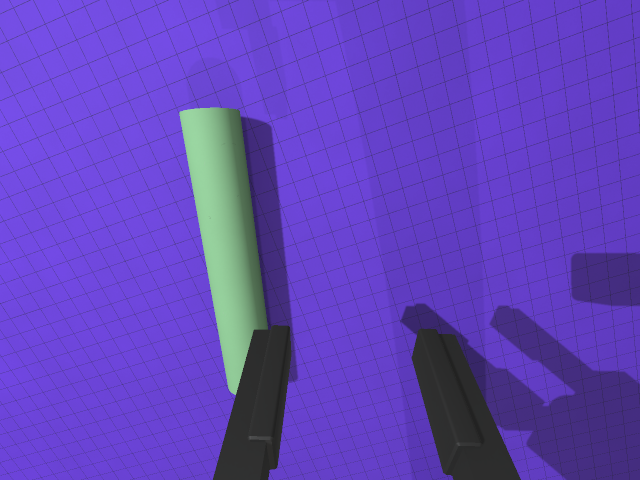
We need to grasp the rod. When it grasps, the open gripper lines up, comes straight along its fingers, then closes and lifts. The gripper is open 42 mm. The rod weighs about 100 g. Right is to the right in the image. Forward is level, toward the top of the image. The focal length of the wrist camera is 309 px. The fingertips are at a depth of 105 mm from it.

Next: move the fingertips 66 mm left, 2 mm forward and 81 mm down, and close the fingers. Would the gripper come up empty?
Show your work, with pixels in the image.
Open fingertips: [196, 256] and [266, 257]
Their height above the table: 11 mm
Way in: clear.
The fingers overlap it by 20 mm from their tips.
Width at the pads: 30 mm
Once gripped, the pads press on it head-on.
Weight: about 100 g
Center of mass: [233, 261]
The pads can hold that.
Answer: No

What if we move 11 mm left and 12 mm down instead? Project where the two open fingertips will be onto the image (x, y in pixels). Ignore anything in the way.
[266, 321] and [377, 324]

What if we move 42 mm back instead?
[293, 436] and [405, 440]

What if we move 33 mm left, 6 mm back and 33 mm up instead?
[142, 438] and [312, 443]

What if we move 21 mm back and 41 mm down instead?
[301, 329] and [387, 331]

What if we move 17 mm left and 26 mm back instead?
[245, 402] and [361, 405]

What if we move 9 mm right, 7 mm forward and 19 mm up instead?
[314, 358] and [467, 362]

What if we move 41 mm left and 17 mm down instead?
[194, 313] and [299, 316]

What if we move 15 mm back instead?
[291, 377] and [410, 381]
